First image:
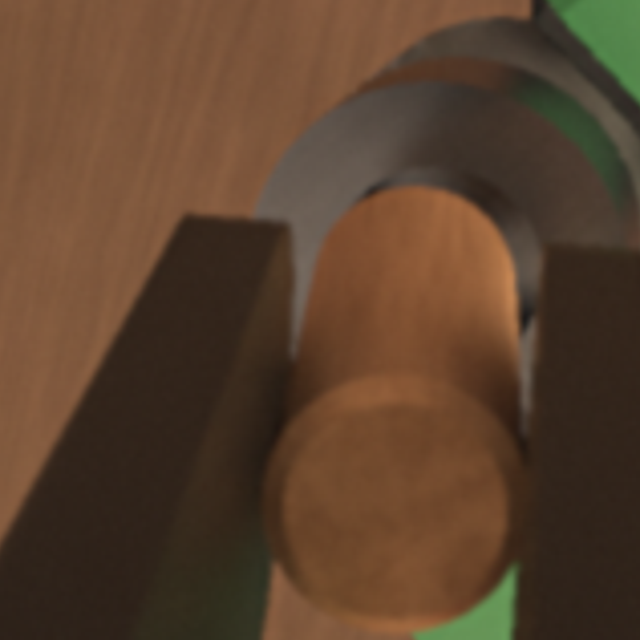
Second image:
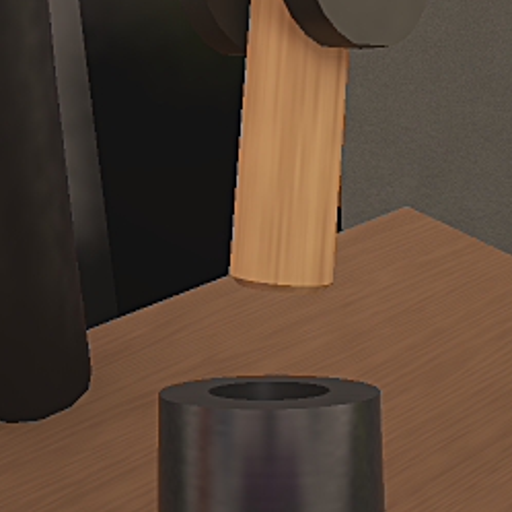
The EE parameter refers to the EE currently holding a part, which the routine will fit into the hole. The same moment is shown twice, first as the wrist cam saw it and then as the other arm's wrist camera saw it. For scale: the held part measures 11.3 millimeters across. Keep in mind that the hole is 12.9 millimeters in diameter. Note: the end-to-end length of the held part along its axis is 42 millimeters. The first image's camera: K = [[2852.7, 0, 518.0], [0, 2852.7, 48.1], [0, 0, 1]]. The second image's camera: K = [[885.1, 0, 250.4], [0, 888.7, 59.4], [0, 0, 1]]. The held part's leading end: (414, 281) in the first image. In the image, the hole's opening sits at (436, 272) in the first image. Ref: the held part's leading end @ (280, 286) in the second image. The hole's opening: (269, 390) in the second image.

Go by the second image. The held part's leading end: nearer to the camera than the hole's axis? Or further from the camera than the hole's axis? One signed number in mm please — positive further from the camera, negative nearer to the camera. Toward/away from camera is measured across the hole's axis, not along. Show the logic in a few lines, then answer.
The second image: tip at (280, 286), hole at (269, 390)
The first image: tip at (414, 281), hole at (436, 272)
Let g be the gap along the axis, d the offset away from the second image's camera, and s the offset to the right in the second image
s ≈ 1.4 mm
In the second image it looks 10.6 mm out along the axis: 0.99 g + 0.14 d = 10.6
In the first image it looks -0.7 mm across the axis (right is positive): -0.97 d + 0.23 s = -0.7
Solving: g = 10.6 mm, d = 1.1 mm
Answer: 1.1
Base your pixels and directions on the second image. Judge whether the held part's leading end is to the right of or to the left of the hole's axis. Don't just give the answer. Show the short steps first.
Tip at (280, 286), hole at (269, 390)
Gap along the axis ≈ 10.6 mm
Pushed straight in, it lands at (282, 388)
Its miss has a component of 13.1 px to the right
Scale that way ≈ 9.44 px/mm
Offset = 13.1 / 9.44 = 1.4 mm
Answer: Right
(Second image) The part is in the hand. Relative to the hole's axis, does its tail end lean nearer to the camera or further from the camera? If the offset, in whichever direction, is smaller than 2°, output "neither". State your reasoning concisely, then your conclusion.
Tip at (280, 286)
20 mm back along its center line: (293, 102)
If it were straight, that would be at (276, 104)
The difference has a component of 3.1 px nearer to the camera
At about 1.45 px/mm, that's 3.1 / 1.45 = 2.1 mm
Its tail end leans asin(2.1 / 20) = 6° that way, so its tip points further from the camera
Answer: Nearer
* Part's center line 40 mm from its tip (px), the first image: (396, 497)
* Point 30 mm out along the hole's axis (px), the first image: (345, 396)
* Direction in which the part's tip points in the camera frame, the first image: [-0.02, -0.15, 0.99]
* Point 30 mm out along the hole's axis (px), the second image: (264, 107)
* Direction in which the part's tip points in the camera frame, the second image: [-0.08, 0.99, -0.10]
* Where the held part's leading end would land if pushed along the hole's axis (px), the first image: (441, 244)
